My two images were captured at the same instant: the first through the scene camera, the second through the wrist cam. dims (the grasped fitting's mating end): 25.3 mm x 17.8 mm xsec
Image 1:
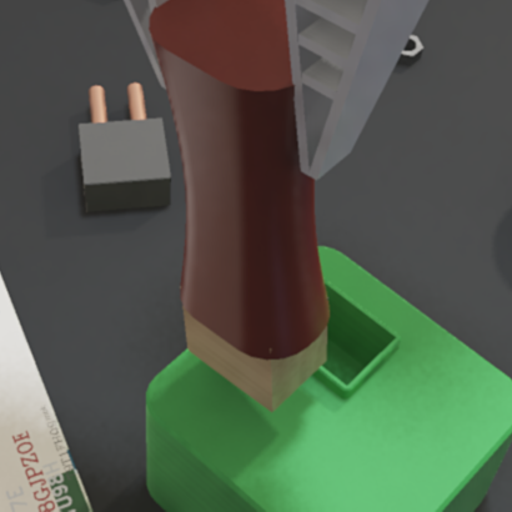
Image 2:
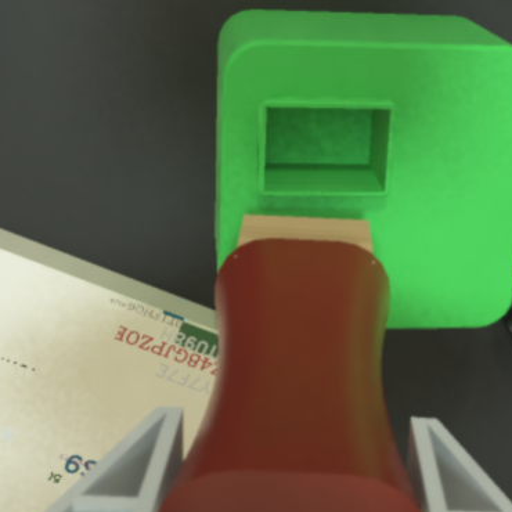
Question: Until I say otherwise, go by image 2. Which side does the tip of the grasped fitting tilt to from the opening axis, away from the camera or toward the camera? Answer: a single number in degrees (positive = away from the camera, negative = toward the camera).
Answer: 3

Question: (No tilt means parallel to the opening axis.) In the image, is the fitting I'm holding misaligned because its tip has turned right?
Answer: Yes

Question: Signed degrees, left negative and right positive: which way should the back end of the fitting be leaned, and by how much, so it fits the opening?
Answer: +7°

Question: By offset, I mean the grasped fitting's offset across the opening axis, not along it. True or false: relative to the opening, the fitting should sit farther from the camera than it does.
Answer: False
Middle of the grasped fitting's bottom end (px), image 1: [256, 358]
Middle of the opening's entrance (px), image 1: [329, 328]
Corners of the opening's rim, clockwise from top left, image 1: [262, 318], [312, 273], [396, 337], [346, 386]
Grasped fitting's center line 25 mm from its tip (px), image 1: [253, 286]
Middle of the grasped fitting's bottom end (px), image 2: [304, 255]
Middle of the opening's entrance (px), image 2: [327, 150]
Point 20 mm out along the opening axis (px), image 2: [340, 180]
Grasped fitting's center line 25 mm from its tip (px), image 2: [302, 308]
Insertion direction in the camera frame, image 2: [-0.12, -0.31, 0.94]
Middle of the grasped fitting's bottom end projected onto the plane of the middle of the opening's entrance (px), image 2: [301, 244]
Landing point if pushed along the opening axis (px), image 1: [255, 372]

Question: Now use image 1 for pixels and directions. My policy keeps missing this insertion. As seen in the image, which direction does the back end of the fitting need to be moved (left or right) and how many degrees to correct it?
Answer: Right, 6 degrees

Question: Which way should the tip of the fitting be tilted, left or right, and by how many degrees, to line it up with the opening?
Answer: Left, 6 degrees

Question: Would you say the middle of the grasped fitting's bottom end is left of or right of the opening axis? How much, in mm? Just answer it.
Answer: Left, 15.1 mm

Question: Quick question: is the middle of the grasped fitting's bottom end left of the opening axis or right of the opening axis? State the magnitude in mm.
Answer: Left, 15.1 mm
